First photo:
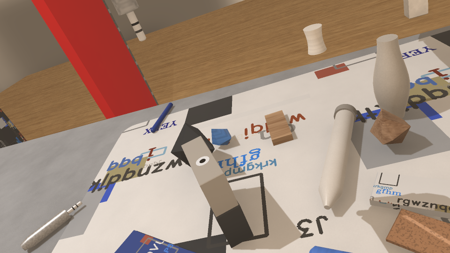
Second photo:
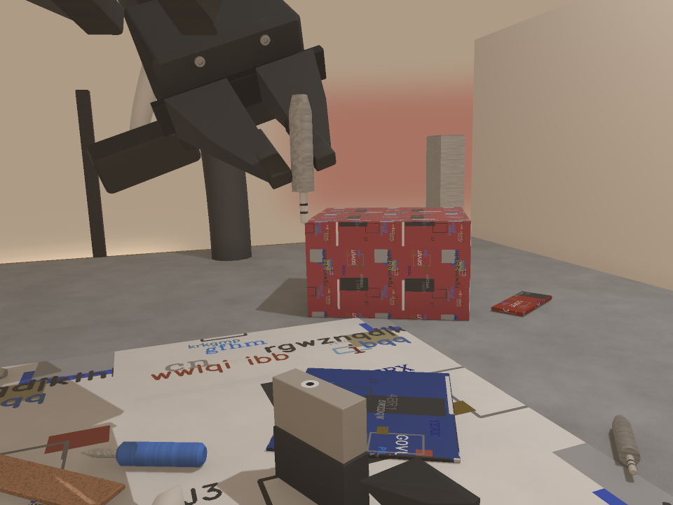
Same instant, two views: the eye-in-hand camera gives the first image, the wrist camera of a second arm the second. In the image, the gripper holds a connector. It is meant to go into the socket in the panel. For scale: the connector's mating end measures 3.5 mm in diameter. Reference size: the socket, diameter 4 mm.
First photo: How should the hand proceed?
It's lined up and straight, so slide it straight in.

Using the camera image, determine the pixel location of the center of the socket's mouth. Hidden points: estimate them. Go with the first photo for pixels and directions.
(202, 160)

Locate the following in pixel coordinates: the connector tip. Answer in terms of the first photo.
(143, 40)

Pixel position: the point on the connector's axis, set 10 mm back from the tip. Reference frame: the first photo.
(133, 19)

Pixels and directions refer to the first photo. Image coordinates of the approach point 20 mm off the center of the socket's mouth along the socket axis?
(189, 134)

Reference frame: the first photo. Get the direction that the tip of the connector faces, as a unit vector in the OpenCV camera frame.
[0.33, 0.81, 0.49]

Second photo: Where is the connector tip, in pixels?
(304, 222)

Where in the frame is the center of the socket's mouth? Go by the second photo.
(310, 384)

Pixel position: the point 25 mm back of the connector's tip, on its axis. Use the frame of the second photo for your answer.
(302, 165)

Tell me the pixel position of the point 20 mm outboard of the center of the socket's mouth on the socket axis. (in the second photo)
(308, 343)

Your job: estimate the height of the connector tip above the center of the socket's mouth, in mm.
76.0 mm

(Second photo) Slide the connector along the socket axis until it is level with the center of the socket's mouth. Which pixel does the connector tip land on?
(309, 383)

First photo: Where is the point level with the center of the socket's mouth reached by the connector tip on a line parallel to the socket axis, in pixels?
(202, 161)

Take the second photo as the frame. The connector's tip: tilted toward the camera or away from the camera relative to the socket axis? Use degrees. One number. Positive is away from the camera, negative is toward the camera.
0
